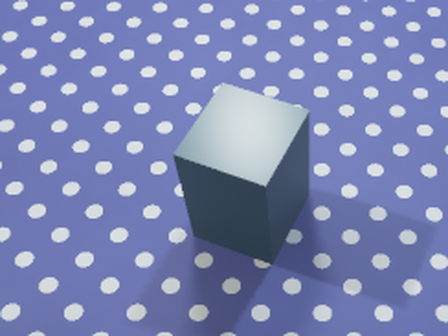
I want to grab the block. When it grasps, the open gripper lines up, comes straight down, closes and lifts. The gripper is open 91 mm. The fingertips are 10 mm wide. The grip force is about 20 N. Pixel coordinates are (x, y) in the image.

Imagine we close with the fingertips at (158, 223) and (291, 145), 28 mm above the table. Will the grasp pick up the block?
Yes
